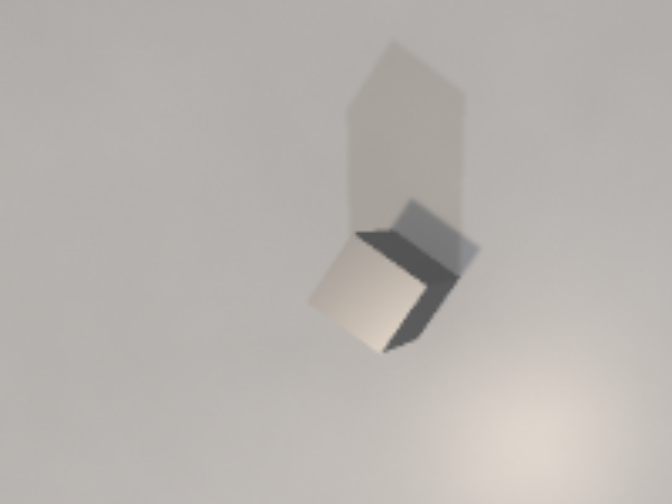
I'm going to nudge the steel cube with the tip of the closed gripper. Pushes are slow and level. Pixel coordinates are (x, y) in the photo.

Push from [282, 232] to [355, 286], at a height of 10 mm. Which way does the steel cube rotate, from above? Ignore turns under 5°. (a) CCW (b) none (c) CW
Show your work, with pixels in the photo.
In the photo, it goes mostly right.
The center of mass is at [386, 289].
The push's line passes below the center of mass.
Pushing right, below the center of mass, turns it counterclockwise.
Answer: a
